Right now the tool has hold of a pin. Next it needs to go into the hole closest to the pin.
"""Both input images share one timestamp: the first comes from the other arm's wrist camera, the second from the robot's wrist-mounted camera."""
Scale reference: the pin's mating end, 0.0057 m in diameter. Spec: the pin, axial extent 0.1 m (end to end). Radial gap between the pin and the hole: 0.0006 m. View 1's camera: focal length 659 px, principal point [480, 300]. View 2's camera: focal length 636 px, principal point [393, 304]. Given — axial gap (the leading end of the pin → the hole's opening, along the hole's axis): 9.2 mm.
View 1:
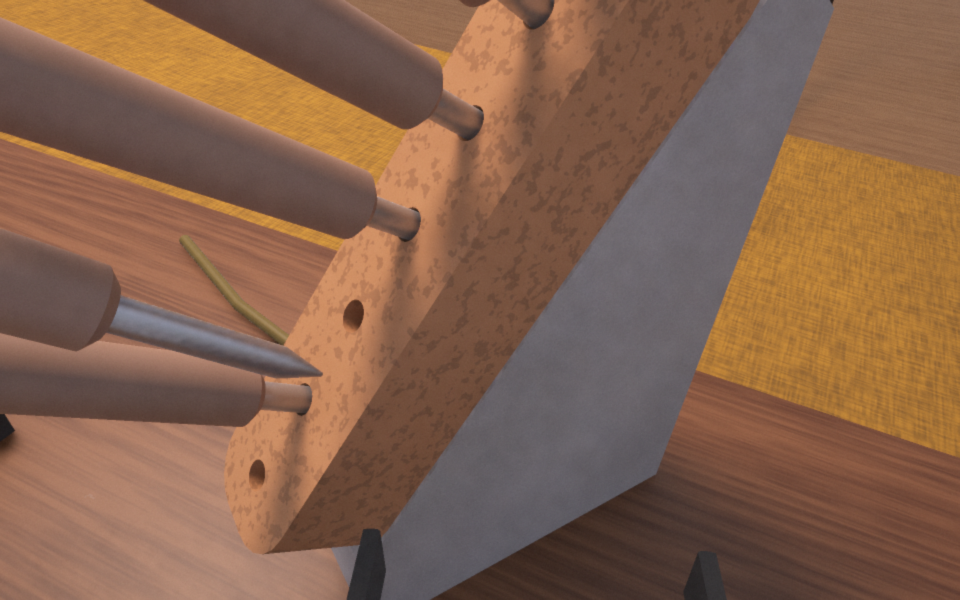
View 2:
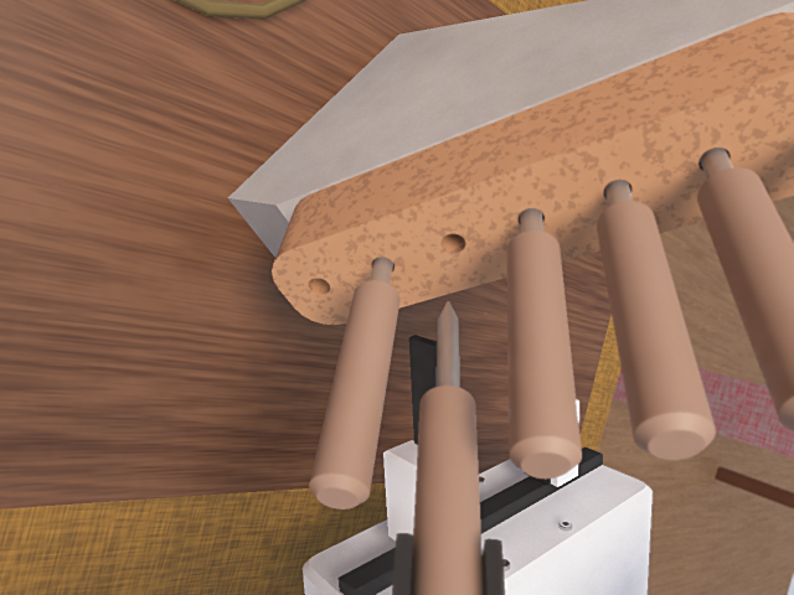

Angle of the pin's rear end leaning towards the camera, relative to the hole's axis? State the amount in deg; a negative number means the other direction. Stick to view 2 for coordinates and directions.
7

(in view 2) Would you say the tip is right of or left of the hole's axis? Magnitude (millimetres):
Left, 0.1 mm

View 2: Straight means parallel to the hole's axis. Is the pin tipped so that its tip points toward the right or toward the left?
Its tip points toward the left.

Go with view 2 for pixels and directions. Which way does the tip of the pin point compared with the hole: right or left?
Left

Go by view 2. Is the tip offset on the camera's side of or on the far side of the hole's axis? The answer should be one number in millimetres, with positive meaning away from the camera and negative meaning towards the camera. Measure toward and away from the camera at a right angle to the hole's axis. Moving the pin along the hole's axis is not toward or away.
13.7

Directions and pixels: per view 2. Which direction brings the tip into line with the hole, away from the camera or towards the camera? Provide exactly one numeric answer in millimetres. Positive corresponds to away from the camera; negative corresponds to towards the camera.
-13.7
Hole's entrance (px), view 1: [353, 316]
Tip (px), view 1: [321, 374]
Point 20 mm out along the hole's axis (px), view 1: [262, 296]
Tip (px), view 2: [448, 302]
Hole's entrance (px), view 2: [453, 243]
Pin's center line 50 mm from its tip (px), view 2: [447, 441]
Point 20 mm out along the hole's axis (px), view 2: [449, 293]
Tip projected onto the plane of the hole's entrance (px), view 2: [450, 280]
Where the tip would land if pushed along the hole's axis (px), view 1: [362, 379]
